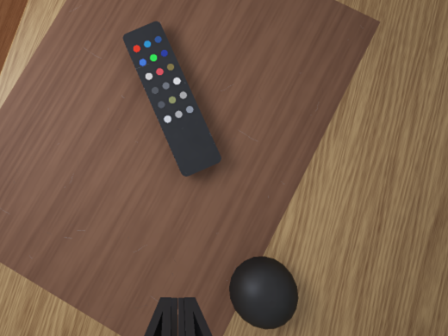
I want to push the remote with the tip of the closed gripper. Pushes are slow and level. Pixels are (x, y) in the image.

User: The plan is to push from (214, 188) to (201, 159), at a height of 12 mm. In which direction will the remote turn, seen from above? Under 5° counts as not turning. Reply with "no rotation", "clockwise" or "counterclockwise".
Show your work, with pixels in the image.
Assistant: In the image, it goes mostly up.
The center of mass is at (170, 98).
The push's line passes through the center of mass.
Pushing up, through the center of mass, slides it with almost no turn.
Answer: no rotation
